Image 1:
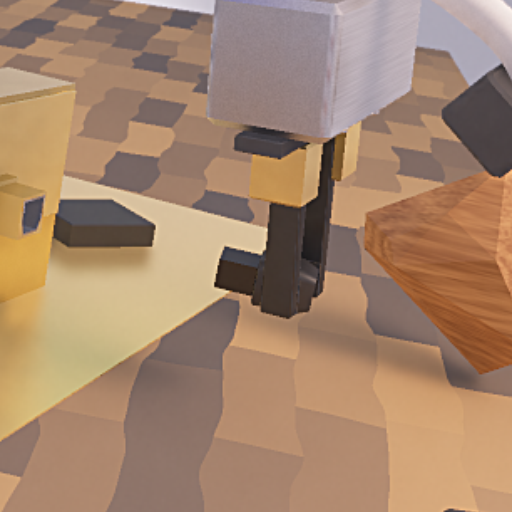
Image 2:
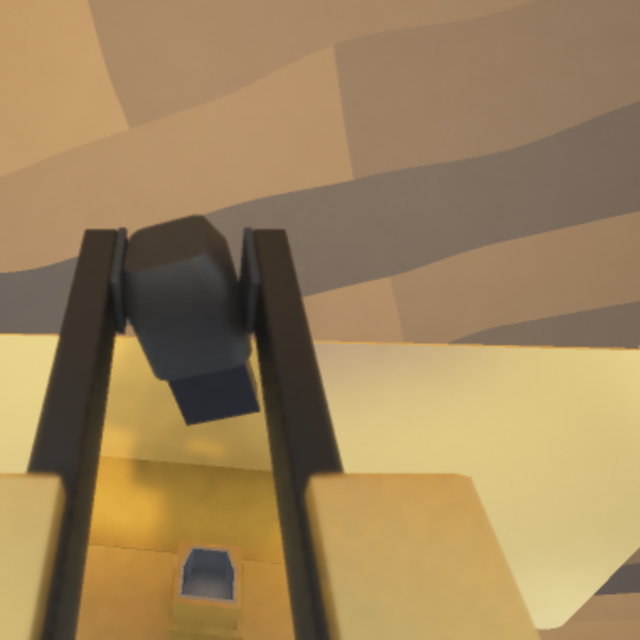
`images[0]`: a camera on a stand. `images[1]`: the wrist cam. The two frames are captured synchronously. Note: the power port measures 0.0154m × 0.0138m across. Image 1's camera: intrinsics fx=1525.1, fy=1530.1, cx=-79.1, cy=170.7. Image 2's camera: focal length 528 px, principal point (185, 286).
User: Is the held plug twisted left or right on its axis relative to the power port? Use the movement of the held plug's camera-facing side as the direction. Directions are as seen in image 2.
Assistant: right
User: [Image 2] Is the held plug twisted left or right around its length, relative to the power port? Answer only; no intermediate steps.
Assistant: right
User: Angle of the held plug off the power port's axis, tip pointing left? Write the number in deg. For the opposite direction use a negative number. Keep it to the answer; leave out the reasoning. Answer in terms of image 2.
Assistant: -17
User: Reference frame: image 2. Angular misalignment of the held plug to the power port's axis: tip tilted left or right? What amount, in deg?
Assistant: 17° right
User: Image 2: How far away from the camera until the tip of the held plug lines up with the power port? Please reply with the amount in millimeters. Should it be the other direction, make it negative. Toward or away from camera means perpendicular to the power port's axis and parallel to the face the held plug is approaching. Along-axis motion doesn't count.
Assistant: 2
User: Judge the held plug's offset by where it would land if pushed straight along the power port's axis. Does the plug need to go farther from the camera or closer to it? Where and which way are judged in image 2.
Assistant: Farther from the camera, by 2 mm.
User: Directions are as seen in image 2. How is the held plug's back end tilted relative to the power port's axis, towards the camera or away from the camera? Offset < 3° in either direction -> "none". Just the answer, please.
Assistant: none
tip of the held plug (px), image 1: (218, 267)
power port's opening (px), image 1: (32, 215)
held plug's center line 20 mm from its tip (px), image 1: (269, 279)
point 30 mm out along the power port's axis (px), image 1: (94, 234)
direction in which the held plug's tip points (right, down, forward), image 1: [-0.94, -0.22, 0.25]
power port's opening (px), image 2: (208, 572)
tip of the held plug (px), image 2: (221, 394)
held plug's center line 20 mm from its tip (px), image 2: (194, 320)
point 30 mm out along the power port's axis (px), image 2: (212, 523)
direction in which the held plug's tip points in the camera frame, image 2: [0.29, 0.79, 0.55]
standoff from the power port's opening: 85 mm
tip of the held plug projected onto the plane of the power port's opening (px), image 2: (208, 578)
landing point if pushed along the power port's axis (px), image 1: (32, 211)
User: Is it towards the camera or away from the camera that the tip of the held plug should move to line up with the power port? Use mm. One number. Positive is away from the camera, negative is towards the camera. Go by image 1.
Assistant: 0
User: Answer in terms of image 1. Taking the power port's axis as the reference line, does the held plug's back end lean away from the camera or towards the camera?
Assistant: away
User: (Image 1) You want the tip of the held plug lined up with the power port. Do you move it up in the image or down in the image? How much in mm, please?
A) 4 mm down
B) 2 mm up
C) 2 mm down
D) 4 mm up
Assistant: C
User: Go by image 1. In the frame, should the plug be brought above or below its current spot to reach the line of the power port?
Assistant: Below
